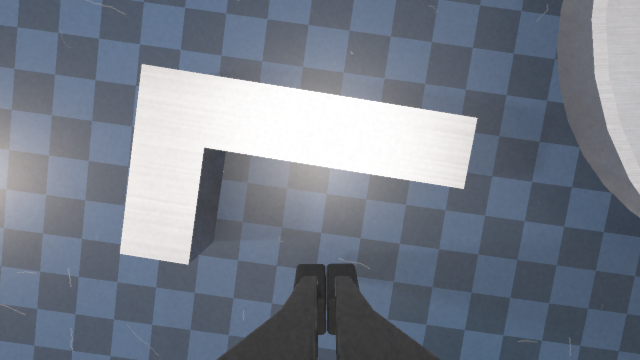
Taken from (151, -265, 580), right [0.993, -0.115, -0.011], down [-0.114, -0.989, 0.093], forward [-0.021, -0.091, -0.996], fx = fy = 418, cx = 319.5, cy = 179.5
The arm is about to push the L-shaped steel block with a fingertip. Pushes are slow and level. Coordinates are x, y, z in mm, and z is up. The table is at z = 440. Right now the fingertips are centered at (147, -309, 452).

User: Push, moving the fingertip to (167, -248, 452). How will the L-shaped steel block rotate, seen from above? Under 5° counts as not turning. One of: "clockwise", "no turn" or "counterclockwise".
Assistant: counterclockwise
